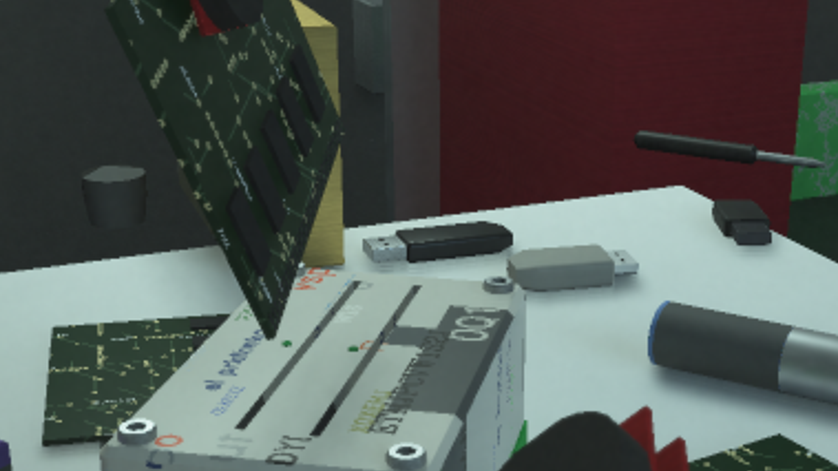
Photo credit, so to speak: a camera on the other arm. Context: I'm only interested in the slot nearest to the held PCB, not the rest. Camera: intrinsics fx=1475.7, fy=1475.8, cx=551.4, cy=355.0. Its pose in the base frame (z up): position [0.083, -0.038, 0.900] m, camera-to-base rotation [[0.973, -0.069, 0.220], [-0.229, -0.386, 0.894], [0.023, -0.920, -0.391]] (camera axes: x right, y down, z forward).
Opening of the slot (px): (305, 346)
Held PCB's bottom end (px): (310, 225)
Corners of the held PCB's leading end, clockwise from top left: (336, 136), (343, 134), (277, 333), (268, 335)
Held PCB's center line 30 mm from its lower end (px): (248, 87)
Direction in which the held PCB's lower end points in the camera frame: [0.28, 0.78, 0.56]
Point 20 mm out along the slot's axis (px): (301, 249)
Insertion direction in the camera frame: [-0.02, 0.92, 0.39]
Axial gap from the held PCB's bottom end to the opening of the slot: 23.5 mm
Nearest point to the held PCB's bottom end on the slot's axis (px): (300, 231)
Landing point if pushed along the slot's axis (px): (315, 337)
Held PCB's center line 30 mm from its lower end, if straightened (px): (303, 69)

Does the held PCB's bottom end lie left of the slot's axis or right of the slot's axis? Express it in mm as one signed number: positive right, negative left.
1.9

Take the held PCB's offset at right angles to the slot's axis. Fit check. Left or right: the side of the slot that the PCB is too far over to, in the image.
Right

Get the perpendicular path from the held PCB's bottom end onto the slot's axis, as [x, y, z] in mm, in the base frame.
[-2.2, -3.9, 0.0]

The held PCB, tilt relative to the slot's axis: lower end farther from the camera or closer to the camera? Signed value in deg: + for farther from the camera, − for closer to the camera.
10

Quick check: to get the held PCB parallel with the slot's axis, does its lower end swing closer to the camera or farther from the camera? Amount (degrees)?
Closer, 10 deg

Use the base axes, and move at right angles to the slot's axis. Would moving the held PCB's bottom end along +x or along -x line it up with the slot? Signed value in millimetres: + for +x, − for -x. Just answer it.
-2.2

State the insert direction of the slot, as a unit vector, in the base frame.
[0.00, 0.00, -1.00]

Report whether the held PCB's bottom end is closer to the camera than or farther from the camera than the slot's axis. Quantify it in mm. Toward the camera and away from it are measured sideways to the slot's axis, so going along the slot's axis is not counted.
Farther, 4.1 mm

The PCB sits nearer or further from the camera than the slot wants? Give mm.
Further, 4.1 mm.

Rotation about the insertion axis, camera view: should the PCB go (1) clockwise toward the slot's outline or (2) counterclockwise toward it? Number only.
1

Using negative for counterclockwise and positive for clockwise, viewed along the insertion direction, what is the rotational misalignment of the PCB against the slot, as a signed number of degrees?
-4°

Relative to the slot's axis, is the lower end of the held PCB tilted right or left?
Right

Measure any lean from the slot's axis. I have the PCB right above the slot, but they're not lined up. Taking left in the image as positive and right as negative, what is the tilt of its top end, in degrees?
19°
